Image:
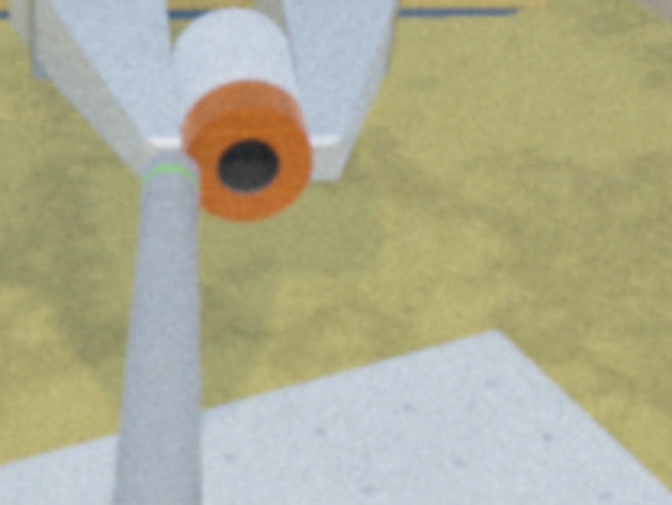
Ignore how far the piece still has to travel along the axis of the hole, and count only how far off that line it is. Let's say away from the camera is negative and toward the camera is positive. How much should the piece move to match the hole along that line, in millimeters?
-2.3 mm
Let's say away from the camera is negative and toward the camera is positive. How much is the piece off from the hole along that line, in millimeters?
+2.3 mm
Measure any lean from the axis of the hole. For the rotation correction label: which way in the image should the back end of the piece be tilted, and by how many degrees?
Right, 5°
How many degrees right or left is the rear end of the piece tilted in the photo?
5° left.
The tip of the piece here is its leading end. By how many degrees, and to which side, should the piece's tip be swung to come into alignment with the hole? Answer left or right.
5 degrees, left
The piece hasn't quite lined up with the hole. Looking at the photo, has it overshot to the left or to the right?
It has overshot to the left.
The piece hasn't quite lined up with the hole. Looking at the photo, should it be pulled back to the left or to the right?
It should be pulled back to the right.
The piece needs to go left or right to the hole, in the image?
Right
